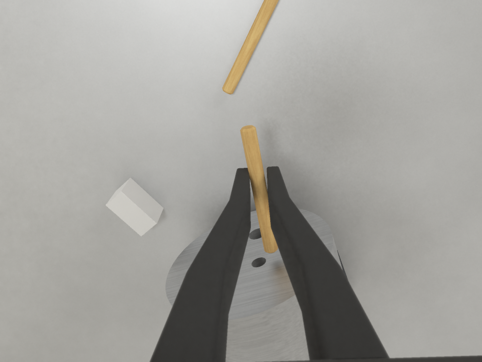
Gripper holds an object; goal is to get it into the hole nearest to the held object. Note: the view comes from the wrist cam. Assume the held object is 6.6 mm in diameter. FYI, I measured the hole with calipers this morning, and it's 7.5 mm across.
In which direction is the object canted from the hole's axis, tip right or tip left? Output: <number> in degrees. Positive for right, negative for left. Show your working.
Tip at (271, 250)
50 mm back along its center line: (252, 153)
If it were straight, that would be at (236, 157)
The difference has a component of 15.8 px right
At about 2.33 px/mm, that's 15.8 / 2.33 = 6.8 mm
Its tail end leans asin(6.8 / 50) = 8° that way, so its tip points left
Final answer: -8

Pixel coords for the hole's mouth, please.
(258, 262)

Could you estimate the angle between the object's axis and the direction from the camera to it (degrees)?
55°

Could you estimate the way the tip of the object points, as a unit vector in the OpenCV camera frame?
[0.19, 0.89, 0.41]

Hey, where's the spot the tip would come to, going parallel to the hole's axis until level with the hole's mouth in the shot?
(274, 257)
